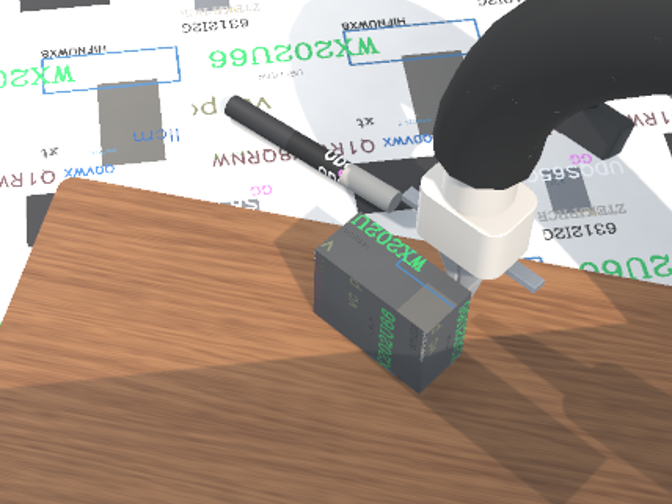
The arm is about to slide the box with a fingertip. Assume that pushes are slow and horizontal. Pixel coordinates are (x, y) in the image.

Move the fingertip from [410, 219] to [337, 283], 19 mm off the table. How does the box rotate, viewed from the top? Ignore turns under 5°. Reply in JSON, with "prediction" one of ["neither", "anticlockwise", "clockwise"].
{"prediction": "anticlockwise"}
